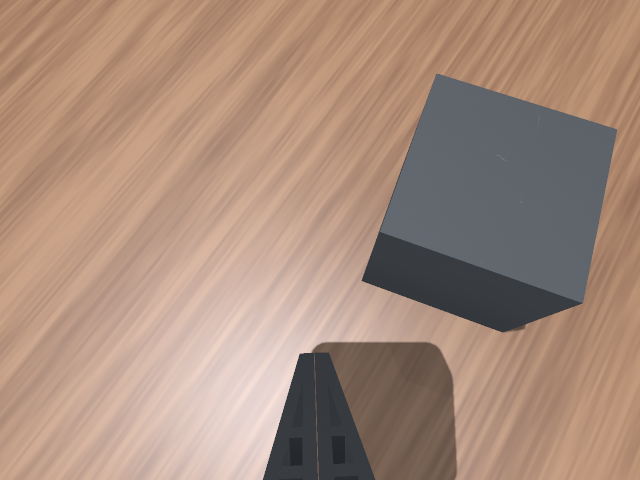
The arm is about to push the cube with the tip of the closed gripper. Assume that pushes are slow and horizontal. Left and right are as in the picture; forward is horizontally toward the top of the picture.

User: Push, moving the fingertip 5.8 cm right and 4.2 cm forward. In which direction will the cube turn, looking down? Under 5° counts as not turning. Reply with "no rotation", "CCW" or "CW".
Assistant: CCW

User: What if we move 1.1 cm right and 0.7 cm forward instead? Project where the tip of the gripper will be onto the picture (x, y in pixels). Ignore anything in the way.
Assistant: [354, 347]

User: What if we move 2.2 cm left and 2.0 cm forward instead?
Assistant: [237, 298]

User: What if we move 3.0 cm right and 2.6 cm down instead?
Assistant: [408, 377]

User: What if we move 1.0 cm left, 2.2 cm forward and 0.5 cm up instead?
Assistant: [279, 289]

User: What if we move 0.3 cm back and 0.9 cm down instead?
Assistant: [314, 385]

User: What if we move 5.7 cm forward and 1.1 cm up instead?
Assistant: [315, 163]

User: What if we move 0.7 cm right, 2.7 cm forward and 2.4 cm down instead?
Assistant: [335, 293]
